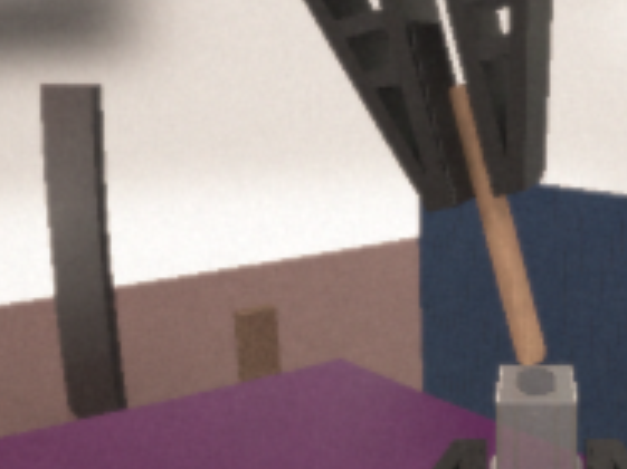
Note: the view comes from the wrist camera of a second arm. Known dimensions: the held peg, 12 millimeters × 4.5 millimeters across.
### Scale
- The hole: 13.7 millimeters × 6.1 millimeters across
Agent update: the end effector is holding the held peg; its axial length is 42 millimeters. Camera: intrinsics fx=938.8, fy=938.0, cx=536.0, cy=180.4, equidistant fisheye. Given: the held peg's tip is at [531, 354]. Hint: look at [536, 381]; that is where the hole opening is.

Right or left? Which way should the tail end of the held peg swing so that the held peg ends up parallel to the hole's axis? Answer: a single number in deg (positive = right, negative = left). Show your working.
Leading end at [531, 354]
30 mm back along its center line: [483, 166]
If it were straight, that would be at [531, 160]
The difference has a component of 48.1 px left
At about 6.66 px/mm, that's 48.1 / 6.66 = 7.2 mm
Its tail end leans asin(7.2 / 30) = 14° that way, so its leading end points right
Answer: 14
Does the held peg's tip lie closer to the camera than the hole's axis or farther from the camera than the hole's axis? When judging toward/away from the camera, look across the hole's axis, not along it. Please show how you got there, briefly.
Leading end at [531, 354], hole at [536, 381]
Gap along the axis ≈ 0.7 mm
Pushed straight in, it lands at [531, 358]
Its miss has a component of 22.6 px farther from the camera
Scale that way ≈ 1.83 px/mm
Offset = 22.6 / 1.83 = 12.3 mm
Answer: farther
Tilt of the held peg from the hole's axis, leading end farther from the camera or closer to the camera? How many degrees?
0 deg
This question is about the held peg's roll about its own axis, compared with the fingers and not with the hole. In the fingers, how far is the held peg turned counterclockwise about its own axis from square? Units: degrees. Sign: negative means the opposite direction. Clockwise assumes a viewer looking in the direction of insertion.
15
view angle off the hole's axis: 73 deg
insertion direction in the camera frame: [0.00, 1.00, 0.07]
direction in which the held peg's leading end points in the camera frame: [0.24, 0.97, 0.07]
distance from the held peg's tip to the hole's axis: 12.4 mm
